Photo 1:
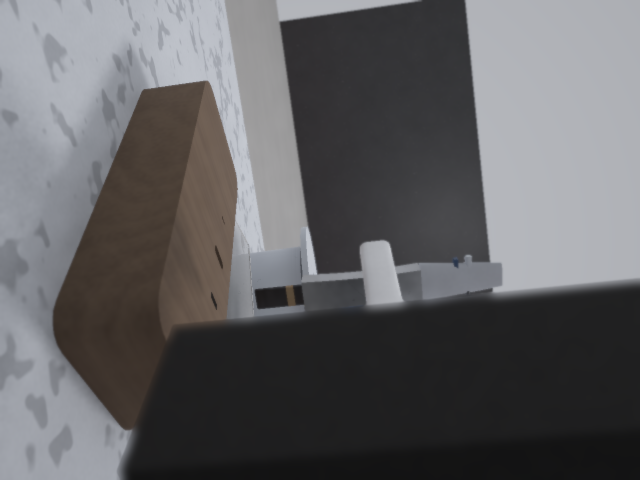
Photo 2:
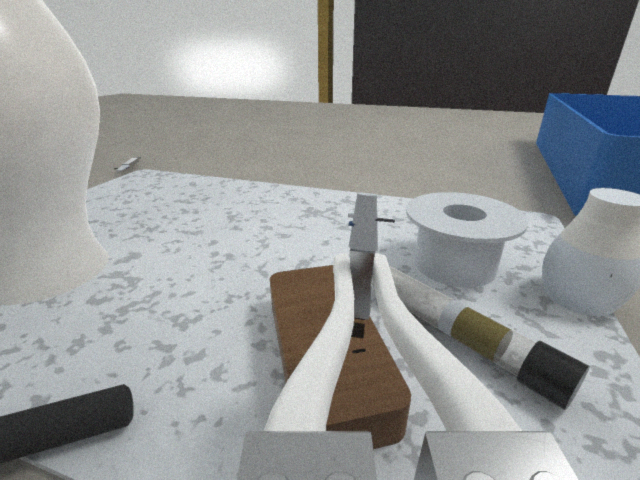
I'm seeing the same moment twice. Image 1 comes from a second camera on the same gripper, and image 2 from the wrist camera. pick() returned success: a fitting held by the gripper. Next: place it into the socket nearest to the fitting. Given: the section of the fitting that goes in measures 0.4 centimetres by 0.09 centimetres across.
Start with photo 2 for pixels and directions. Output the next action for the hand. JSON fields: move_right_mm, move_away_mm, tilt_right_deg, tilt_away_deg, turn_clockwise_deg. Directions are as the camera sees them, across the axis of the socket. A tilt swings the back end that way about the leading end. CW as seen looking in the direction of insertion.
{"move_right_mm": 0.8, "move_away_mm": 3.1, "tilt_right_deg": -1, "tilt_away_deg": 2, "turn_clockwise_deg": -27}
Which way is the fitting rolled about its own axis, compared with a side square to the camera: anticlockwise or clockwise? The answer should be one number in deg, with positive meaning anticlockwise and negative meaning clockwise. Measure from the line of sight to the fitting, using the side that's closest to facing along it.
-5.6
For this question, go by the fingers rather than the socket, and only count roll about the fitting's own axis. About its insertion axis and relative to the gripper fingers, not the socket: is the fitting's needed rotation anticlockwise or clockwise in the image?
anticlockwise
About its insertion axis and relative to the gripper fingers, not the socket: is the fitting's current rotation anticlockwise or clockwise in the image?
clockwise
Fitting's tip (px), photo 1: (256, 299)
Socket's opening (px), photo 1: (214, 300)
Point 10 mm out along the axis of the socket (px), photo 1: (266, 294)
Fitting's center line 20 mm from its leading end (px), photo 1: (366, 288)
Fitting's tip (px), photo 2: (356, 336)
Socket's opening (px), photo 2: (359, 351)
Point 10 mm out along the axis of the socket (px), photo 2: (360, 325)
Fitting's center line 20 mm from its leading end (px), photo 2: (360, 280)
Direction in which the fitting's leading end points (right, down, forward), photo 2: [0.00, 0.87, 0.50]
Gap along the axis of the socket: 9 mm
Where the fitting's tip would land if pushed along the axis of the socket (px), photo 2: (355, 358)
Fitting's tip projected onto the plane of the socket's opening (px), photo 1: (210, 305)
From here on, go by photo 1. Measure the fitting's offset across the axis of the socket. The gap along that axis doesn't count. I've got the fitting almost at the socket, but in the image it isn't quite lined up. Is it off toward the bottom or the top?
bottom
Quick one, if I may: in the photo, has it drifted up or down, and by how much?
Down, 1 mm
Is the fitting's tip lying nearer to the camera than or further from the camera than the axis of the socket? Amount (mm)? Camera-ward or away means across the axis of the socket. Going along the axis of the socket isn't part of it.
3 mm nearer
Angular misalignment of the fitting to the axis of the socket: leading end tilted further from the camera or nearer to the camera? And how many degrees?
1.4 deg further
